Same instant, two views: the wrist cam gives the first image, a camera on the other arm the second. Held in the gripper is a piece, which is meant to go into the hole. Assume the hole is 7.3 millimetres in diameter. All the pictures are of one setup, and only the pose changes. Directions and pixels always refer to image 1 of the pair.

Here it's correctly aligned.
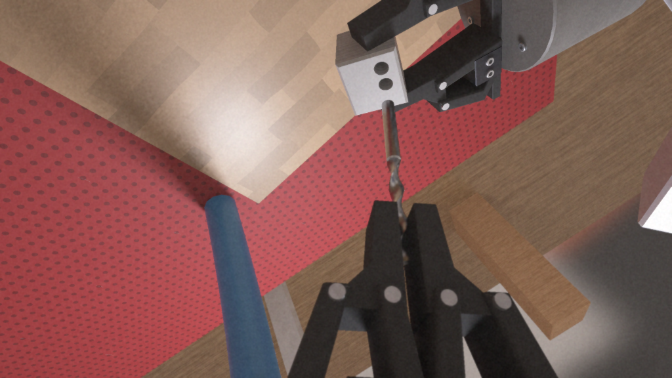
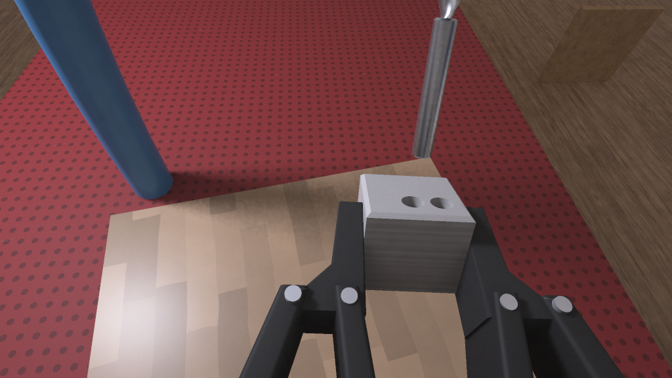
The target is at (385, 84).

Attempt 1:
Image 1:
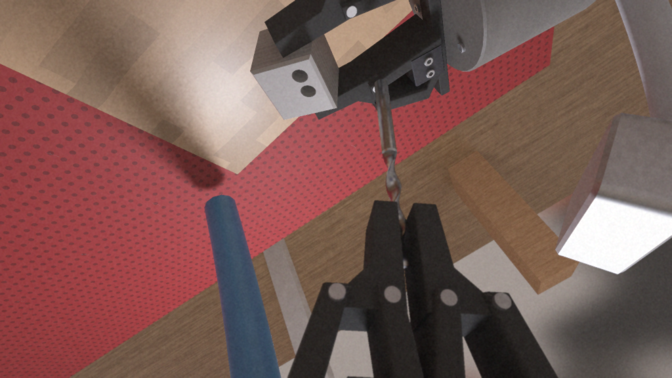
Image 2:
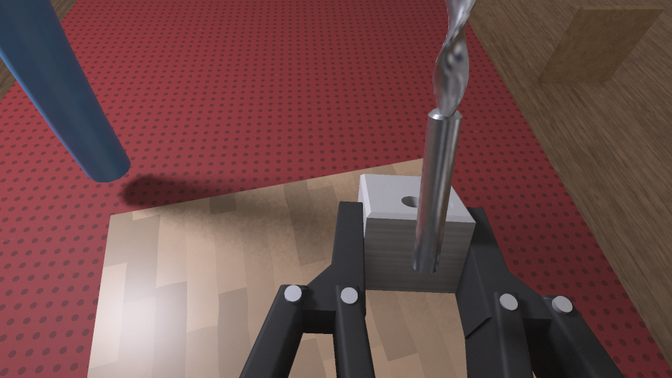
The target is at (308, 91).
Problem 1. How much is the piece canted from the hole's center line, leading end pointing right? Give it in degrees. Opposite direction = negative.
-4
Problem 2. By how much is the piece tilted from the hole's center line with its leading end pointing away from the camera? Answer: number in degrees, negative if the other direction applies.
-4
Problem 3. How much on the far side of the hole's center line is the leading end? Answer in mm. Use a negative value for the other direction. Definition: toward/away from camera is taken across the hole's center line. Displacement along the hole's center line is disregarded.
-7.7
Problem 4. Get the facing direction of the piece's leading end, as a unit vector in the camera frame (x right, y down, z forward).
[-0.03, -0.89, 0.46]
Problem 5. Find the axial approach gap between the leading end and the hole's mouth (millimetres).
1.4 mm

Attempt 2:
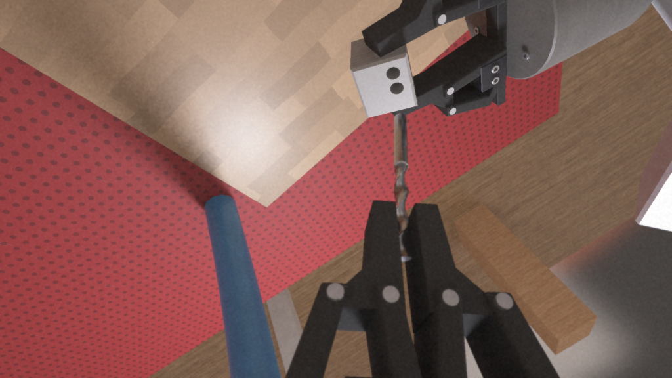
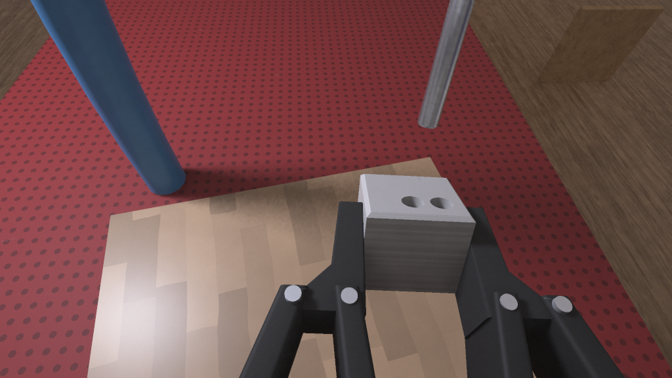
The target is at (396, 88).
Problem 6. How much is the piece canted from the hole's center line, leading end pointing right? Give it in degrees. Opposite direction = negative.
3
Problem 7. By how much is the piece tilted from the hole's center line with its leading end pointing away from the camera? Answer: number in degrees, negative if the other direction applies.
6
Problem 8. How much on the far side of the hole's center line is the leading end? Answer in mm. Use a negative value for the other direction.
-0.1
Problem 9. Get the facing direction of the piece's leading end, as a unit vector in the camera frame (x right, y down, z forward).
[0.12, -0.70, 0.71]
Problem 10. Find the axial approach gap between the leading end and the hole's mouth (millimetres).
25.2 mm

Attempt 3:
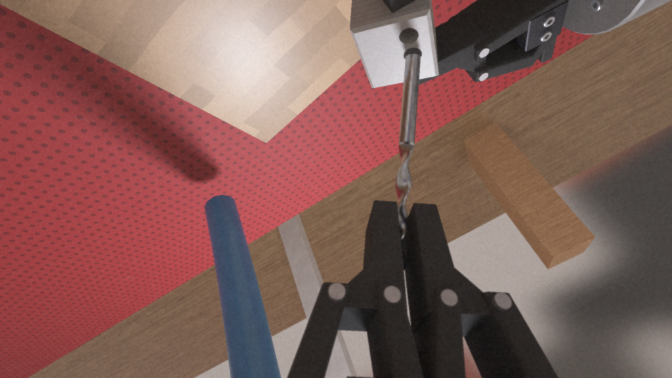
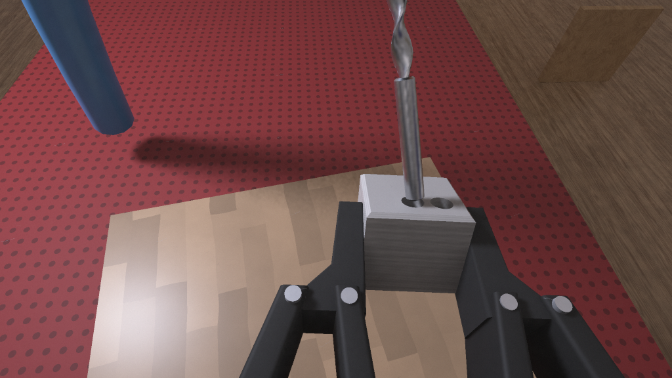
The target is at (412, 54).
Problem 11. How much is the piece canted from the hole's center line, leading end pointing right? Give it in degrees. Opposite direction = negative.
6
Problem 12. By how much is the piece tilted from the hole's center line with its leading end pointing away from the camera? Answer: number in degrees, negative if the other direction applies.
-13
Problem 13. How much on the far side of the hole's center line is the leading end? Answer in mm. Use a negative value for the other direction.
-0.5
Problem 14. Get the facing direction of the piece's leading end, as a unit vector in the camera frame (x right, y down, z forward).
[0.11, -0.97, 0.20]
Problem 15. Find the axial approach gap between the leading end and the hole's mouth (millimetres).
1.5 mm

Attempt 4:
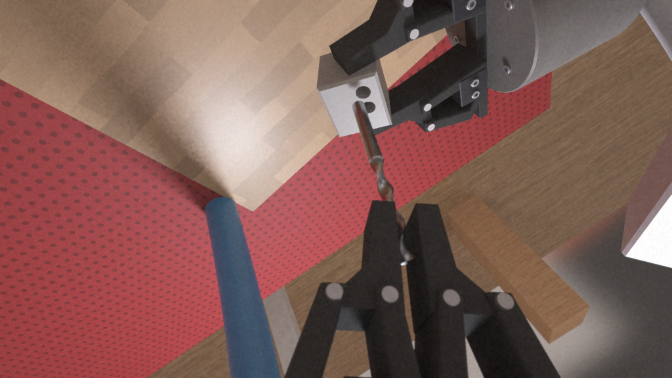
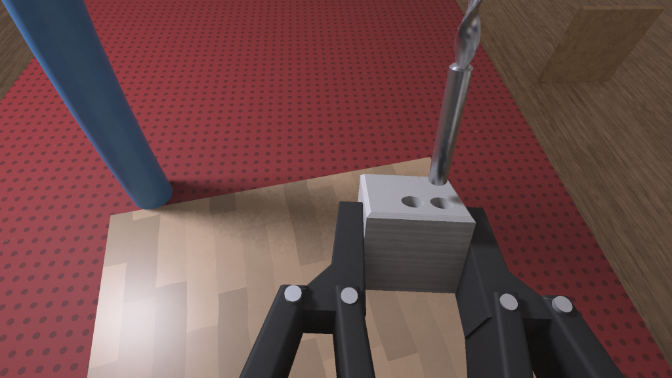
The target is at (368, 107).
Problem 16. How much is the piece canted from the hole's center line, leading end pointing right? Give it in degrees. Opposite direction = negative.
-11
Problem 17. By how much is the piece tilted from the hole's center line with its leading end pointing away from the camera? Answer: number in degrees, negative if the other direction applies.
-1
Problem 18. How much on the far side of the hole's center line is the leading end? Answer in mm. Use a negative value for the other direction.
-6.6
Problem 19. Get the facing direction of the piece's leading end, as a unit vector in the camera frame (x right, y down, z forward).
[-0.17, -0.77, 0.62]
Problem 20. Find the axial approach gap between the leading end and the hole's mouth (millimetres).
6.1 mm

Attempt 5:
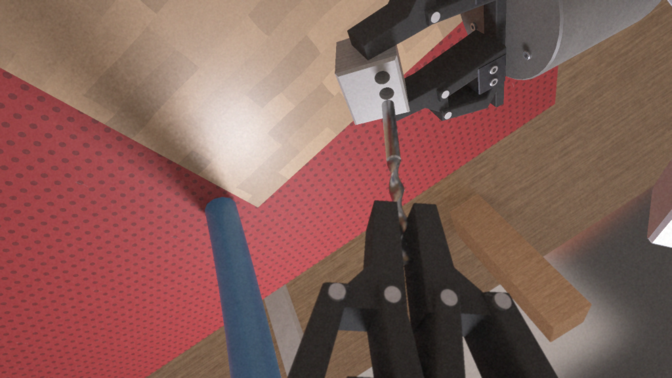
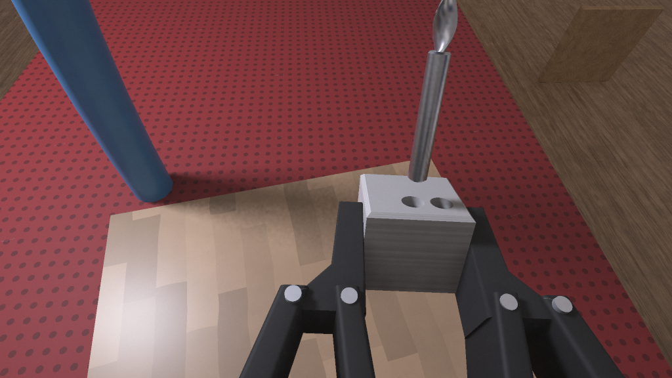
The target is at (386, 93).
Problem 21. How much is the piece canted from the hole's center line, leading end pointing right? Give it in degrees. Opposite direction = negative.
0
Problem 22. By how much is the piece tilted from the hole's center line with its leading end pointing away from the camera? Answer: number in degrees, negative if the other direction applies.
0
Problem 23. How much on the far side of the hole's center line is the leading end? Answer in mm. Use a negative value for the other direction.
0.0
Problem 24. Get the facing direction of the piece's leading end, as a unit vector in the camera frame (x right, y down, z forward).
[0.03, -0.78, 0.62]
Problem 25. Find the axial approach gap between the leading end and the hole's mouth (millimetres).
8.2 mm
